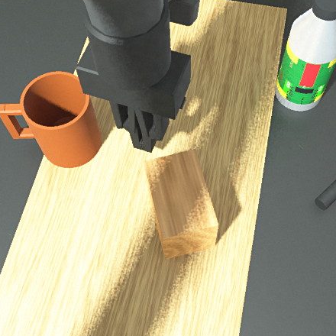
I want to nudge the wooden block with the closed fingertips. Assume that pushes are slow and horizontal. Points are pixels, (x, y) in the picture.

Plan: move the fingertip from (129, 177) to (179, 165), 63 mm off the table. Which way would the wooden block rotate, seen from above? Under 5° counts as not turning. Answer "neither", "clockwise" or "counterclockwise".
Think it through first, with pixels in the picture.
In the picture, it goes mostly right.
The center of mass is at (179, 205). Projected to the push's height, it's at (179, 195).
The push's line passes above the center of mass.
Pushing right, above the center of mass, turns it clockwise.
Answer: clockwise
